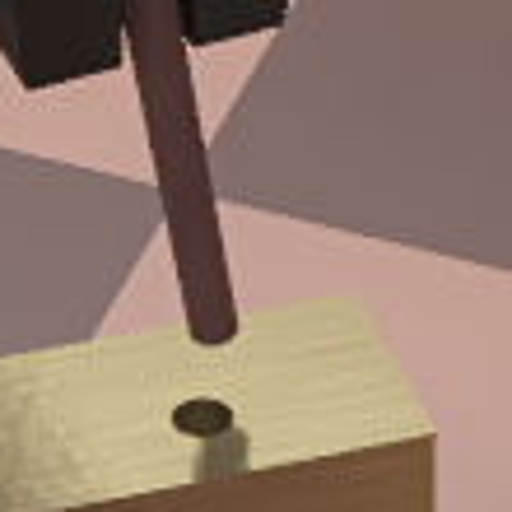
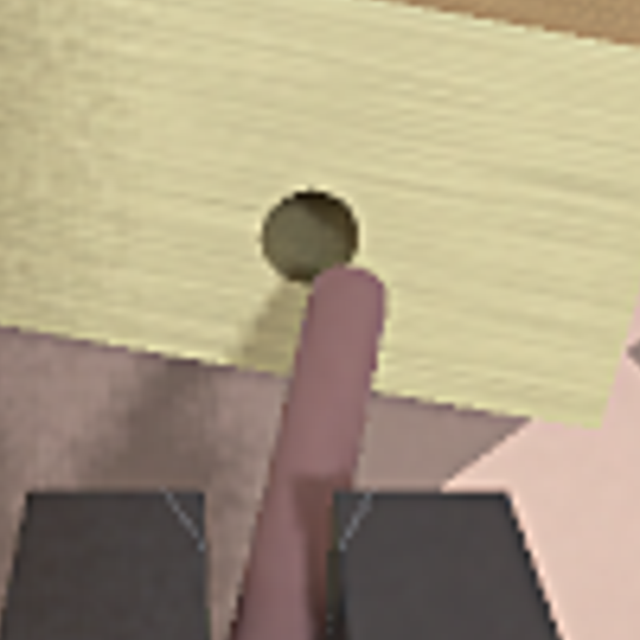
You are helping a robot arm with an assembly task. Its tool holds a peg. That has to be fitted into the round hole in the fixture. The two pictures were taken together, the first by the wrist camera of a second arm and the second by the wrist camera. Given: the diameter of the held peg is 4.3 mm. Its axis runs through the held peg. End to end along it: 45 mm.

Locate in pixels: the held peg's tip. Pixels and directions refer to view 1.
[215, 333]
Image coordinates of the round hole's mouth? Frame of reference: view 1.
[202, 417]
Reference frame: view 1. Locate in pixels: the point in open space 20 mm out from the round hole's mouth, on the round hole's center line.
[190, 222]
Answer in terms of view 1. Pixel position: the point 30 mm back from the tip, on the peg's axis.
[157, 48]
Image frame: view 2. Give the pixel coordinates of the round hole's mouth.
[310, 237]
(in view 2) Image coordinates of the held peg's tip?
[349, 295]
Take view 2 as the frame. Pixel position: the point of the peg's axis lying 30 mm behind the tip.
[287, 586]
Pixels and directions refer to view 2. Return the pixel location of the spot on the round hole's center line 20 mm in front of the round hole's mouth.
[332, 377]
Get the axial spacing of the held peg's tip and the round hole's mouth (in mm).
8.5 mm
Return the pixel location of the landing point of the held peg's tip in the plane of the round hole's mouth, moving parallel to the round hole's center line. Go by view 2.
[339, 239]
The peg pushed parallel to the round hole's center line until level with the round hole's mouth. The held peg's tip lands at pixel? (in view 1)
[219, 412]
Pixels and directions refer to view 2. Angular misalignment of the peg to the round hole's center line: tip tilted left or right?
Right
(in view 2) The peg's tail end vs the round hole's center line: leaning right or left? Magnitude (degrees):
Left, 9.9°
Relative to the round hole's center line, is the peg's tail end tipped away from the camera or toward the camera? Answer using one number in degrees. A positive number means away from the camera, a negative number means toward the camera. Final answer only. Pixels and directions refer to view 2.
3.4
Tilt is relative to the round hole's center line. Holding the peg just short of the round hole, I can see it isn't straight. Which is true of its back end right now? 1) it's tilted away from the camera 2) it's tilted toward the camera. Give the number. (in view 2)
1
